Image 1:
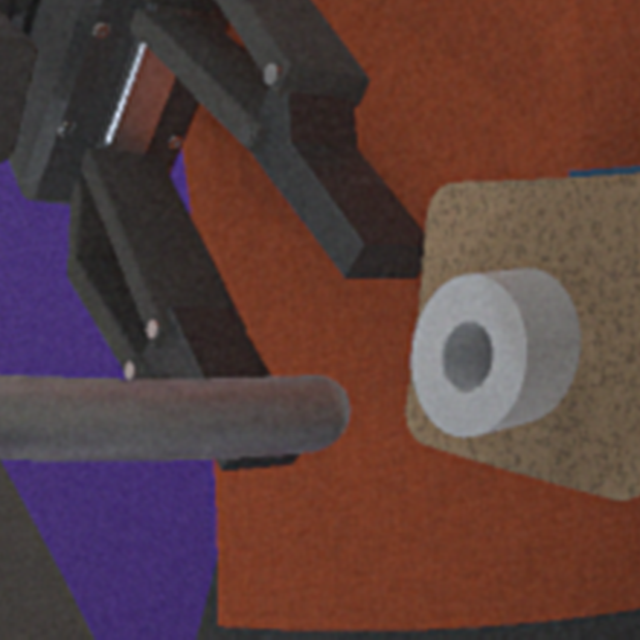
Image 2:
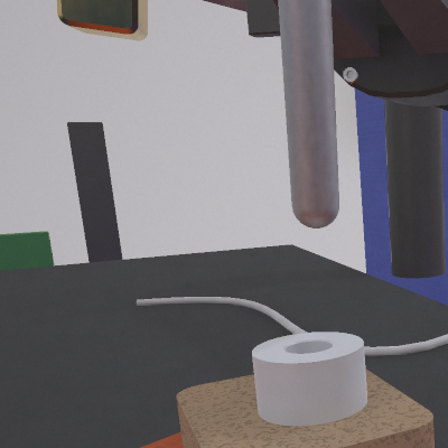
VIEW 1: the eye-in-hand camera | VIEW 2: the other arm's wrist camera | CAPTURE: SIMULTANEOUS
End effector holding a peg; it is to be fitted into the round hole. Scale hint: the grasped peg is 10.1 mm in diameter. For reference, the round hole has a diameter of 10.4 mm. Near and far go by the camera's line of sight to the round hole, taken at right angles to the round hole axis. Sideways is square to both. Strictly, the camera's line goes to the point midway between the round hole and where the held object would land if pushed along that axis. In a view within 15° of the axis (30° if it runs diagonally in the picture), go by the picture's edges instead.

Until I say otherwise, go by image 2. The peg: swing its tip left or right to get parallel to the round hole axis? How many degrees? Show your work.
Tip at (317, 227)
30 mm back along its center line: (309, 82)
If it were straight, that would be at (305, 83)
The difference has a component of 3.4 px right
At about 4.97 px/mm, that's 3.4 / 4.97 = 0.7 mm
Its back end leans asin(0.7 / 30) = 1° that way, so its tip points left
Final answer: Right, 1°
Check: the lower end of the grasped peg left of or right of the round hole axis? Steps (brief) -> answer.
Tip at (317, 227), round hole at (308, 346)
Gap along the axis ≈ 25.7 mm
Pushed straight in, it lands at (326, 340)
Its miss has a component of 17.5 px right
Scale that way ≈ 4.57 px/mm
Offset = 17.5 / 4.57 = 3.8 mm
Final answer: Right
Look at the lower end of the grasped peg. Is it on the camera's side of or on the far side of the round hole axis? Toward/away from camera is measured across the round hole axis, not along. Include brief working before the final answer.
Image 2: tip at (317, 227), round hole at (308, 346)
Image 1: tip at (343, 411), round hole at (466, 356)
Let g be the gap along the axis, d the offset away from image 2's camera, and s the offset to the right in image 2
s ≈ 3.8 mm
In image 2 it looks 25.6 mm out along the axis: 0.96 g + 0.27 d = 25.6
In image 1 it looks 16.7 mm out along the axis: 0.67 g - 0.63 d + 0.39 s = 16.7
Solving: g = 25.8 mm, d = 3.2 mm
Final answer: Far side
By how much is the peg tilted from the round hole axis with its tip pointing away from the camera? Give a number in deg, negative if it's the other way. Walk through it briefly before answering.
Tip at (317, 227)
30 mm back along its center line: (309, 82)
If it were straight, that would be at (305, 83)
The difference has a component of 2.1 px towards the camera
At about 0.57 px/mm, that's 2.1 / 0.57 = 3.7 mm
Its back end leans asin(3.7 / 30) = 7° that way, so its tip points away from the camera
Final answer: 7
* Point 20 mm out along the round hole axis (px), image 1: (370, 370)
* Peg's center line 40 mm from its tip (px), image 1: (54, 419)
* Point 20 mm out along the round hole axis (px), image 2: (301, 256)
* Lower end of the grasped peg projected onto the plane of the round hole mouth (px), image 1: (471, 389)
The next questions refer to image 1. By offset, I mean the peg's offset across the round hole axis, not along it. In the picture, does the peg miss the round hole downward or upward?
It misses downward in the picture.
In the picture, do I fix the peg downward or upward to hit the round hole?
Fix it upward in the picture.
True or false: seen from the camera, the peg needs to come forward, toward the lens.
False
